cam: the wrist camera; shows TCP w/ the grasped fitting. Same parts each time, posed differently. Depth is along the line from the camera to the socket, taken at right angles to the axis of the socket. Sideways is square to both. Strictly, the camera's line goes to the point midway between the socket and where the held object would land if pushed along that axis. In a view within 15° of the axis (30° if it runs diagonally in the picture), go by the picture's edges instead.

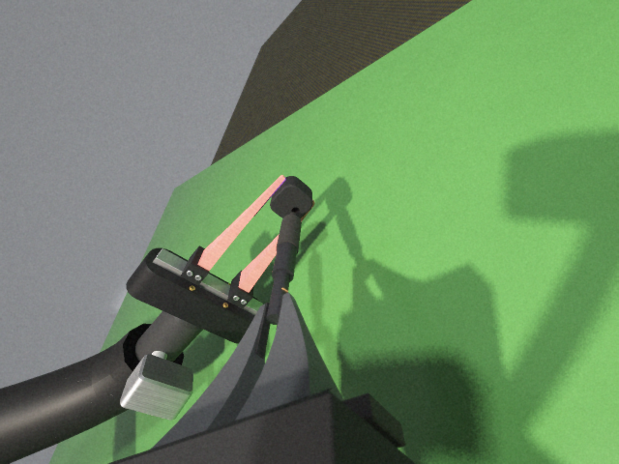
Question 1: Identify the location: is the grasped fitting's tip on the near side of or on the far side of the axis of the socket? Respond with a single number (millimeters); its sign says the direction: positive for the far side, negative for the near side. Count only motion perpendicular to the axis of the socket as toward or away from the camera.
1.6
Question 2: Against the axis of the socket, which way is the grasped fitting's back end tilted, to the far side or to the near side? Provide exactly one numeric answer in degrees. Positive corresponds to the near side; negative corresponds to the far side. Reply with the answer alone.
-2
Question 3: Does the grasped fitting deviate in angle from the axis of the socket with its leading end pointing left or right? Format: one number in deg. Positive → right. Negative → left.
3
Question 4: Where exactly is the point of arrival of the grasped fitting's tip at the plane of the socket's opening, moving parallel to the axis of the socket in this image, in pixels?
[293, 212]
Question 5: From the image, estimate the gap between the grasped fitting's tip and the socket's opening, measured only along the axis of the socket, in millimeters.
3.0 mm

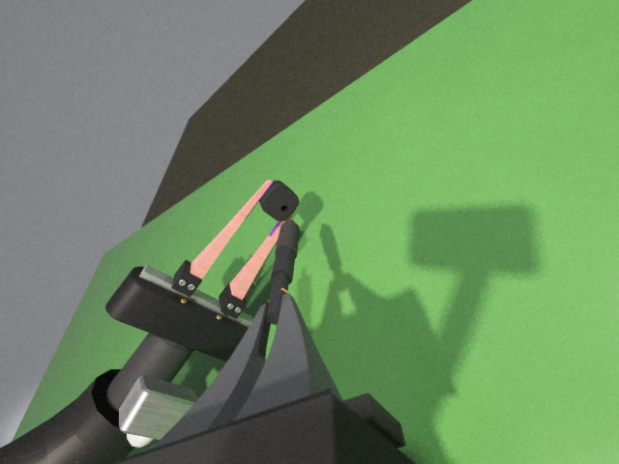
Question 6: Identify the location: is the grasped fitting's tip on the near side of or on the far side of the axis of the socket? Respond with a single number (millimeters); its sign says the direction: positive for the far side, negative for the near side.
3.3
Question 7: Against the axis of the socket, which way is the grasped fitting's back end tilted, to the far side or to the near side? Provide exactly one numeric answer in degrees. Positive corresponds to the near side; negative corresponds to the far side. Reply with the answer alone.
-1
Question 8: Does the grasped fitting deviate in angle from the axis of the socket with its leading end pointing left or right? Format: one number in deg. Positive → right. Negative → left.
19
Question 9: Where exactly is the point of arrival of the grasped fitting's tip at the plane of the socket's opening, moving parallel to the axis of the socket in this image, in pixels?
[285, 212]
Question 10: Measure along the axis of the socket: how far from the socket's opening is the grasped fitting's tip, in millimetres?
Can't tell exactly from this far: probably 13 to 38 mm. A closer look would help.
